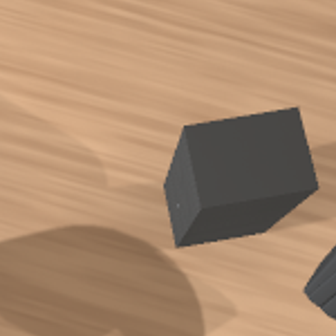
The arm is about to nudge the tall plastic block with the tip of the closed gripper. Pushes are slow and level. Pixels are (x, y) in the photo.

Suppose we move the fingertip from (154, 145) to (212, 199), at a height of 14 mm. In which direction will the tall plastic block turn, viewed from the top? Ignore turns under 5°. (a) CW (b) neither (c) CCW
c
